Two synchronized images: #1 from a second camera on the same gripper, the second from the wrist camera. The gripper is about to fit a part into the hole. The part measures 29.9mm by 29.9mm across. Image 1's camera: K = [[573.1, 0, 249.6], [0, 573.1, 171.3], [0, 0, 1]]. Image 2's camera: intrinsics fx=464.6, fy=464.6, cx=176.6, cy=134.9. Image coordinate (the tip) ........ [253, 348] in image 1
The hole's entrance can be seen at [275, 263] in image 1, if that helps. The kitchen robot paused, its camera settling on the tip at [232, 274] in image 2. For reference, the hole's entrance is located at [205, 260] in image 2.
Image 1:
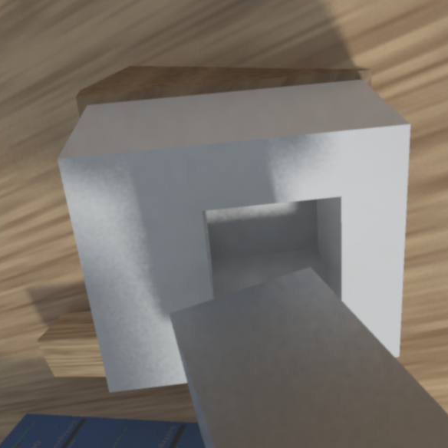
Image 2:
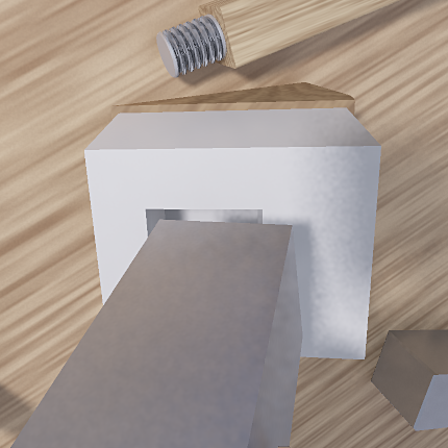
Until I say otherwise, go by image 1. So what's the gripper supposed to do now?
Tilt the part's rear end 13.1° left and 4.8° away from the camera, pivoting on its tip. Twist it 5.4° clockwise, as seen from its rear end. Move the part 8 mm right and 7 mm towards the camera. Then slide it straight in.
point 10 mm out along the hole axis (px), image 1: [282, 288]
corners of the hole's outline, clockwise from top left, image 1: [202, 211], [341, 196], [341, 309], [215, 324]
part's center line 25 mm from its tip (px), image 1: [298, 430]
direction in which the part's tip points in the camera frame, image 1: [-0.30, -0.27, 0.91]
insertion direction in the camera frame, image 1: [-0.10, -0.40, 0.91]
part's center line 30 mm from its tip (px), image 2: [193, 386]
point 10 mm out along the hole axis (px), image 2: [202, 282]
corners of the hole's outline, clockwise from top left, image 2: [145, 209], [262, 209], [262, 310], [153, 306]
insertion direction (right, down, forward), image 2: [0.12, -0.30, 0.95]
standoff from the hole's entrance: 19 mm
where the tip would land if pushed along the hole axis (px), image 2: [232, 234]
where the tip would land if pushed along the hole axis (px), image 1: [245, 295]
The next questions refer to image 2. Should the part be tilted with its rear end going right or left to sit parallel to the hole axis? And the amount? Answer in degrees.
right, 11.9°
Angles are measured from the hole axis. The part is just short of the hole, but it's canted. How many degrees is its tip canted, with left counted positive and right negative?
-11.9°
